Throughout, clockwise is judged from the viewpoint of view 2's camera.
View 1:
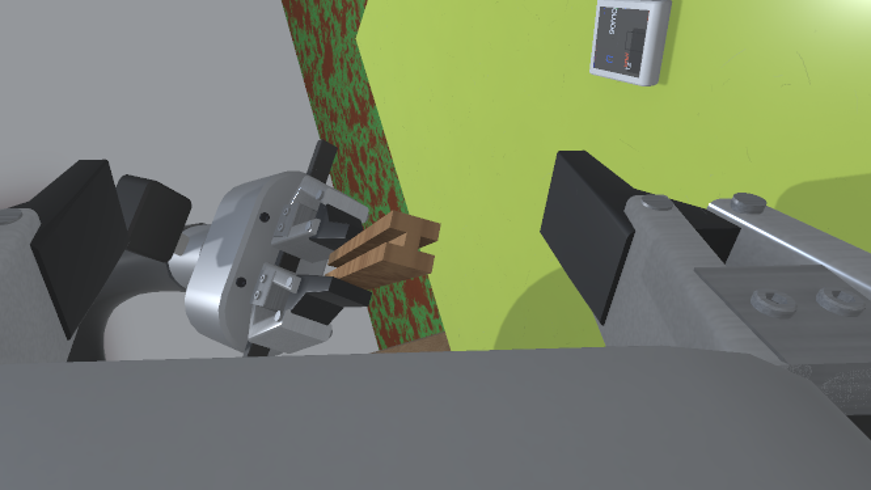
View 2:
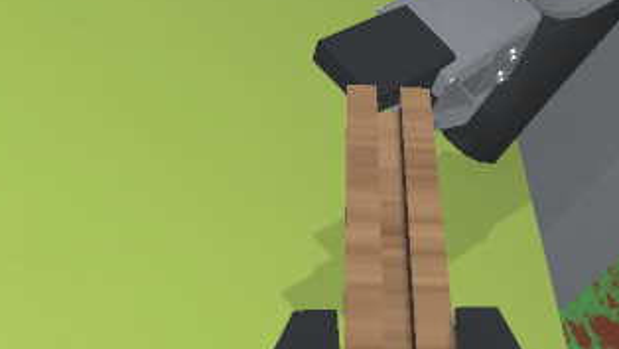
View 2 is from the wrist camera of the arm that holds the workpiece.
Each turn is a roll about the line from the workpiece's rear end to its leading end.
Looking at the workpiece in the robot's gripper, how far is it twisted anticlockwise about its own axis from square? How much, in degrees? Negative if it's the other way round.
-4

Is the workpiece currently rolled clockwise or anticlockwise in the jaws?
Clockwise
